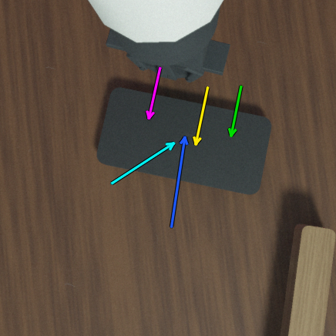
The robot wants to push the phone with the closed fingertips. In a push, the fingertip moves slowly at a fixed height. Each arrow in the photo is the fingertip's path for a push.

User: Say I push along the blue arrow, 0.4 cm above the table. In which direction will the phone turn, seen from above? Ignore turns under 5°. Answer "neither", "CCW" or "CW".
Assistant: neither
